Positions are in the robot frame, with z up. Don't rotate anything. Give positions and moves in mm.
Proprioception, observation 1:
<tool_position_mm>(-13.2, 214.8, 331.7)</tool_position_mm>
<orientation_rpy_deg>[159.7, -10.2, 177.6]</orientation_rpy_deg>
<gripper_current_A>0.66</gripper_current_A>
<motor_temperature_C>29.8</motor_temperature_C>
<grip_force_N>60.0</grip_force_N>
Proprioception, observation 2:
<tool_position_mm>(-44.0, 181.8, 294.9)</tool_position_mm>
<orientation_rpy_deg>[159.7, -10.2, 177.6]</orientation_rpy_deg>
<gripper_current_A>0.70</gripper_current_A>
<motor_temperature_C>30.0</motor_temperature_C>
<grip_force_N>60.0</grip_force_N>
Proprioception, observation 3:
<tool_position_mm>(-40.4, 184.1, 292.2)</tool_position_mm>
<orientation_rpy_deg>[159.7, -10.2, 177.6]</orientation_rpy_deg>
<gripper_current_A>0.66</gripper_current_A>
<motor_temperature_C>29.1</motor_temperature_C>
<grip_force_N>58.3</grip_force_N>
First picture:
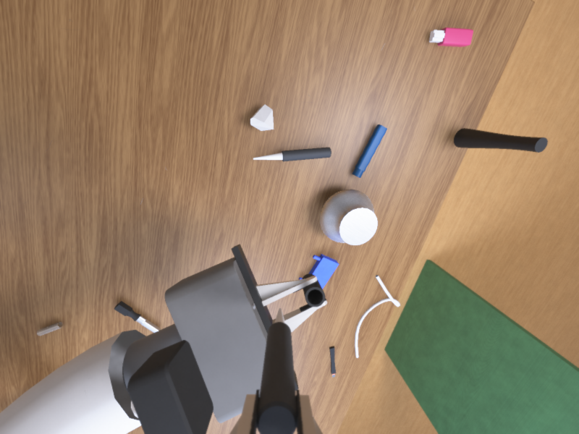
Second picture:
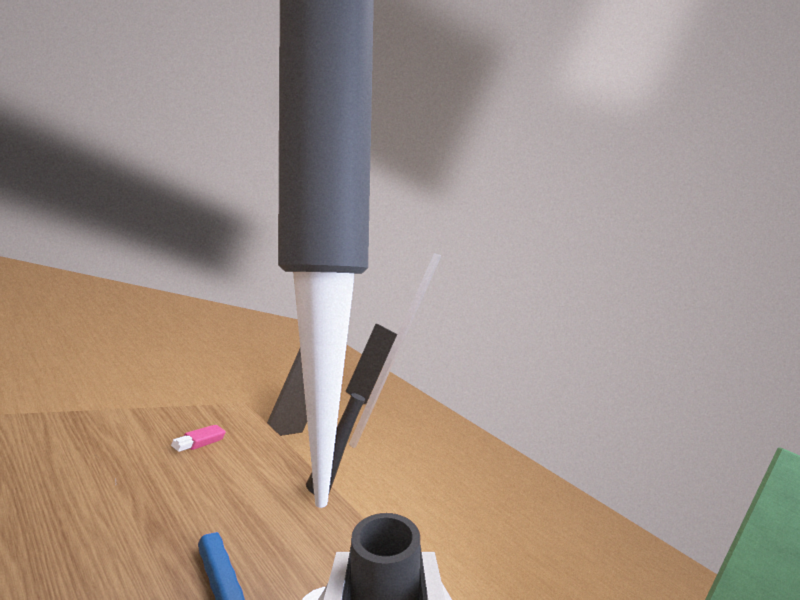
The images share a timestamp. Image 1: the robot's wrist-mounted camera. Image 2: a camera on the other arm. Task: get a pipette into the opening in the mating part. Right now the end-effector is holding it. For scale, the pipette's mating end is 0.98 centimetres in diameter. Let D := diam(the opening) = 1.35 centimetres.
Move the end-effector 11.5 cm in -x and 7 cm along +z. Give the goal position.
(-155.4, 184.1, 362.2)
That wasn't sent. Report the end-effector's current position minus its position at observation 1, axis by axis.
(-27.2, -30.7, -39.5)
